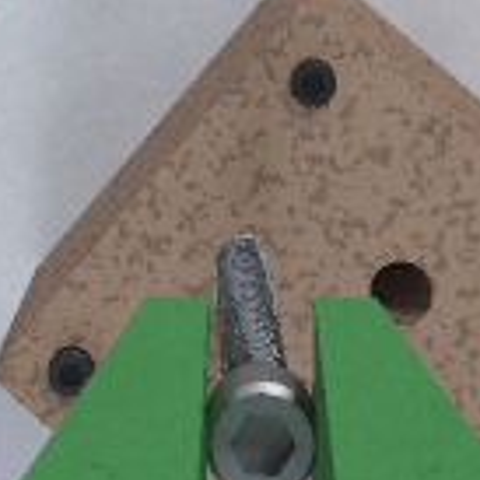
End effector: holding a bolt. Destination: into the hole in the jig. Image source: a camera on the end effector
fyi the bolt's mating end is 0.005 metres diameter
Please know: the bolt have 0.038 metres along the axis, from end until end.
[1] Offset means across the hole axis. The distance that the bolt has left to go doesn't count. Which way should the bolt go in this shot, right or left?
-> It should go right.
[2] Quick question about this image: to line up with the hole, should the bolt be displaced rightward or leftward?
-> It should be displaced rightward.
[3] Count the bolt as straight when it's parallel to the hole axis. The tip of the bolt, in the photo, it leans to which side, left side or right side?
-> left
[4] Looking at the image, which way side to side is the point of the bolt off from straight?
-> Left
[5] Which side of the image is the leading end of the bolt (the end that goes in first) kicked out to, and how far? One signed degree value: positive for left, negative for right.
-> 4.2°
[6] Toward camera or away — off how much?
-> 4 mm toward the camera.
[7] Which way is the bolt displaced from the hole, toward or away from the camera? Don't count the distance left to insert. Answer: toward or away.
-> toward
